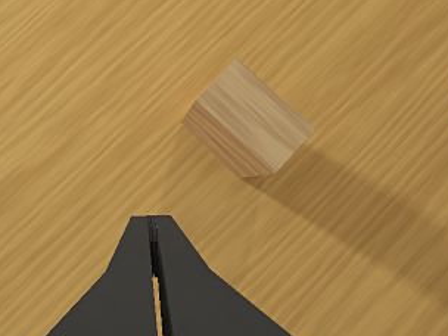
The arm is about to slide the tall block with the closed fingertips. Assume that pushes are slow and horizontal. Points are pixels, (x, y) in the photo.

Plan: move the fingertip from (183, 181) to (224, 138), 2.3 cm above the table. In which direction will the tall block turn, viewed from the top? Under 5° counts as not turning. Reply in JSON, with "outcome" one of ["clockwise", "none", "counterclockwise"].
{"outcome": "none"}
